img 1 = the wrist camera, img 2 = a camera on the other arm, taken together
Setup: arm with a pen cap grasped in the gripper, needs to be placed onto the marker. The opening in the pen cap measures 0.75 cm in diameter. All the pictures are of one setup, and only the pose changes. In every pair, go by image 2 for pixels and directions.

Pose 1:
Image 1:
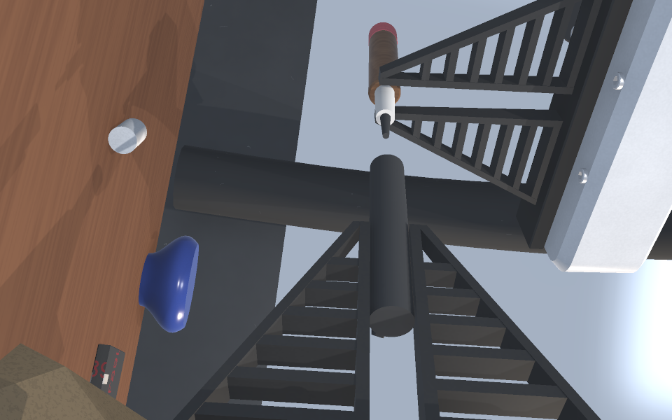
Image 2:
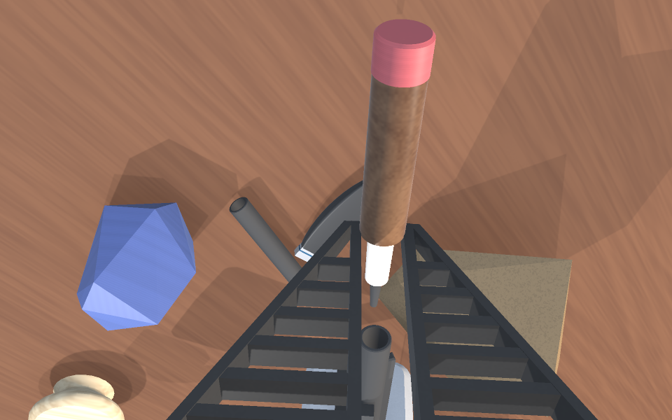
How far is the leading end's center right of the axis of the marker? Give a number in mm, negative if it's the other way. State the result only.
2
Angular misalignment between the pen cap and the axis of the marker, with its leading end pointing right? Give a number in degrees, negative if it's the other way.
0.0
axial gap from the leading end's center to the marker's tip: 15 mm

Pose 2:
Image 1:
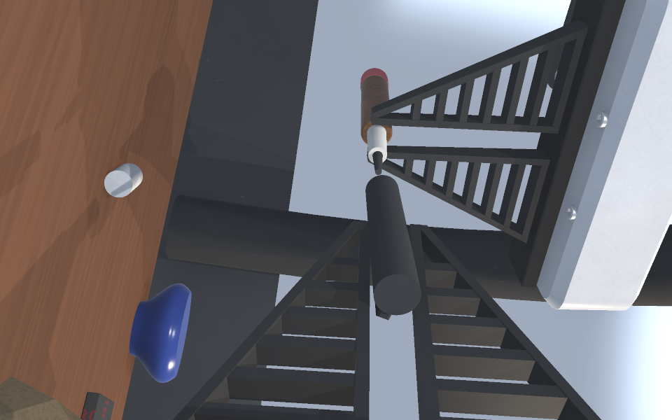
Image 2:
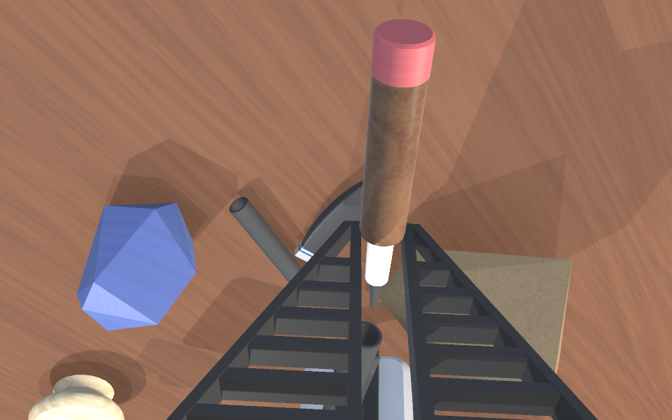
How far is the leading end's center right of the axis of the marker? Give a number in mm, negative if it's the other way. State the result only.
-1
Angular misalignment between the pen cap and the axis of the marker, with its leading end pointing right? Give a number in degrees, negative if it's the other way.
9.2
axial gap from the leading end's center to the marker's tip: 13 mm
